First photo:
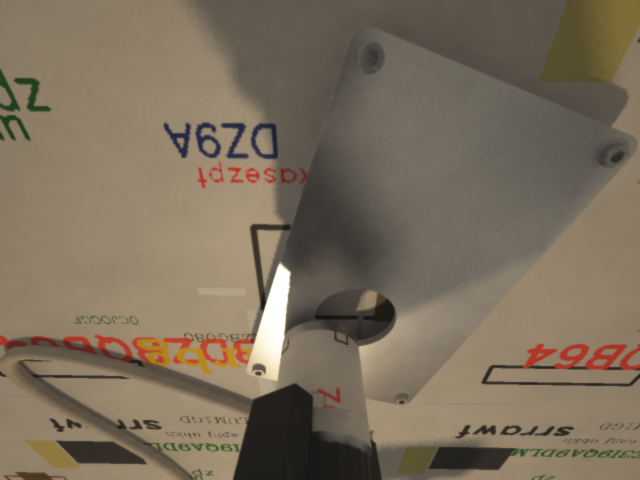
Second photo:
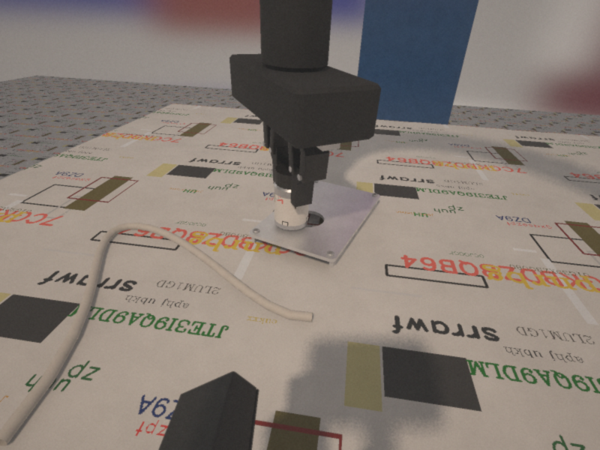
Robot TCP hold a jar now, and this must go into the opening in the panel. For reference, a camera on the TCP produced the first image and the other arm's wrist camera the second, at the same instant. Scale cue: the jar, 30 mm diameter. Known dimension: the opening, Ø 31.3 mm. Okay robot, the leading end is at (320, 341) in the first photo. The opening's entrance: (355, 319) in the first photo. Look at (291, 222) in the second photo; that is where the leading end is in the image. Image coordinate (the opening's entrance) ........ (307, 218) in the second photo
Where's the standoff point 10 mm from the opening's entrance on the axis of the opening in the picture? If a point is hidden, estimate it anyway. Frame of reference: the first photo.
(357, 341)
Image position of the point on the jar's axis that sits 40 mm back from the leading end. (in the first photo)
(320, 460)
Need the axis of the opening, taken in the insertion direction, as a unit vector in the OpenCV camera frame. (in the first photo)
[0.01, -0.53, 0.85]
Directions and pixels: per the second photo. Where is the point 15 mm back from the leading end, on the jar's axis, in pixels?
(291, 208)
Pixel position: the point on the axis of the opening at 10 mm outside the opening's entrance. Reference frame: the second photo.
(307, 208)
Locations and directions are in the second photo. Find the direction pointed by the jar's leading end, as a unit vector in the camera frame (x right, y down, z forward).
[-0.05, 0.83, 0.56]
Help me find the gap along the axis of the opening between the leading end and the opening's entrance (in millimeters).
0.7 mm
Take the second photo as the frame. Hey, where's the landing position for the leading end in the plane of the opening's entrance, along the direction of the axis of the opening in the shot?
(291, 223)
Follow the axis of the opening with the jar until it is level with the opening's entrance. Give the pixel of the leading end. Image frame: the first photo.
(320, 340)
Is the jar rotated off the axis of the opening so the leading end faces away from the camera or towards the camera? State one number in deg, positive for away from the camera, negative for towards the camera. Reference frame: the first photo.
-2
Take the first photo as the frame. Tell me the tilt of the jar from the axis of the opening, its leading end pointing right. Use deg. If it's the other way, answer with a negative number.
0
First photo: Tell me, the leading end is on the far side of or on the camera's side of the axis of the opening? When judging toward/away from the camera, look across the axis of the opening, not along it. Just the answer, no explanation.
Far side
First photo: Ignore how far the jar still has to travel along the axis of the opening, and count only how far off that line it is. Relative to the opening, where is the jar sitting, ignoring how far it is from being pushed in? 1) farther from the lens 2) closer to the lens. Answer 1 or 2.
1
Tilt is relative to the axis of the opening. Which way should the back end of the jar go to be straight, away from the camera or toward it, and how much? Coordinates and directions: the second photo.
Away from the camera, 2 degrees.
